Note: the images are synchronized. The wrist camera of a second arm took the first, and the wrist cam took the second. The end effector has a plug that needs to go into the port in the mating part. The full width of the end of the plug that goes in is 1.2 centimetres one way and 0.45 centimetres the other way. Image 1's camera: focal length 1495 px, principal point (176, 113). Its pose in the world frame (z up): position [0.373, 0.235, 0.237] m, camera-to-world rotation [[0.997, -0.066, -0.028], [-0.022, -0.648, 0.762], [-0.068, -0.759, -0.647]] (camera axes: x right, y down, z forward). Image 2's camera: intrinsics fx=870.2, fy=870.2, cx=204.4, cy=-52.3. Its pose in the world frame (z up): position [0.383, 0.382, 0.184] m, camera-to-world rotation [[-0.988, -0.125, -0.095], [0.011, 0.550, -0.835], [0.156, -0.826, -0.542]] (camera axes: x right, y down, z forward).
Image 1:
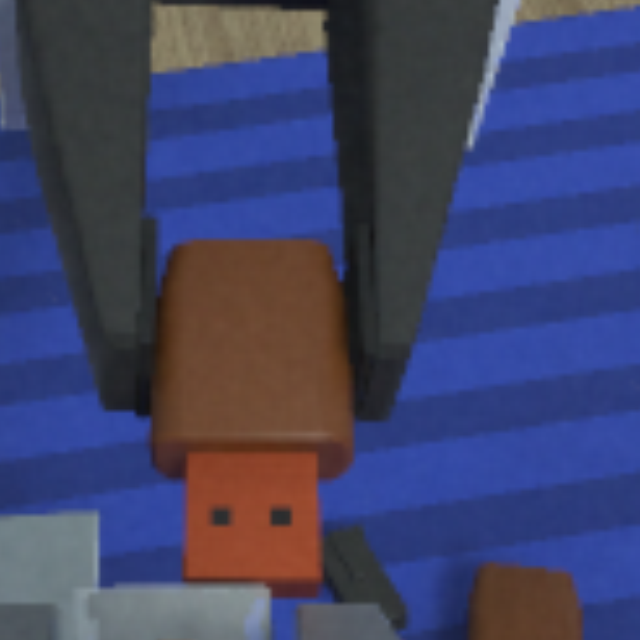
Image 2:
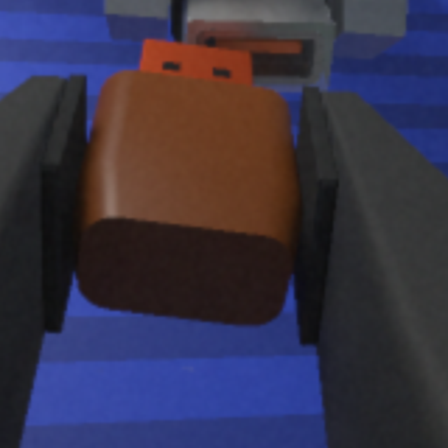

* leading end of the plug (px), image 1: (252, 589)
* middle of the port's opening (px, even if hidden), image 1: (169, 606)
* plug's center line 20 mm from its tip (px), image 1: (250, 382)
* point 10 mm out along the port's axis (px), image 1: (166, 497)
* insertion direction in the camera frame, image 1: [0.03, 0.78, -0.63]
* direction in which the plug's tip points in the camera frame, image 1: [-0.02, 0.79, -0.61]
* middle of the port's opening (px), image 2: (259, 57)
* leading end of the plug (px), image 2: (195, 62)
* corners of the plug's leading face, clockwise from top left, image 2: (144, 37), (251, 51), (245, 86), (139, 72)
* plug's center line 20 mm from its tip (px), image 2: (189, 168)
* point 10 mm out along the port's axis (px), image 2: (268, 106)
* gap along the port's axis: 1 mm
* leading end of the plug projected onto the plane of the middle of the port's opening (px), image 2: (195, 56)
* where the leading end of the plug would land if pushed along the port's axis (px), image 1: (253, 604)

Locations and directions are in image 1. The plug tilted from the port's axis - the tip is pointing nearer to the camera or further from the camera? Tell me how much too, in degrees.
1.4° further

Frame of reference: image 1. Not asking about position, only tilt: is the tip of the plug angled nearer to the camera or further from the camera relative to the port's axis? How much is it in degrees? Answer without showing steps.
1.4° further

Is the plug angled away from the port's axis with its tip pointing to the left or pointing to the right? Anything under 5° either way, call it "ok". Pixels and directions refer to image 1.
ok

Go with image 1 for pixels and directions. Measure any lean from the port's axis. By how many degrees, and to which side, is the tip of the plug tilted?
3.4° to the left

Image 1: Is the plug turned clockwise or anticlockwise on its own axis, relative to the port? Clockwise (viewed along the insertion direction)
clockwise
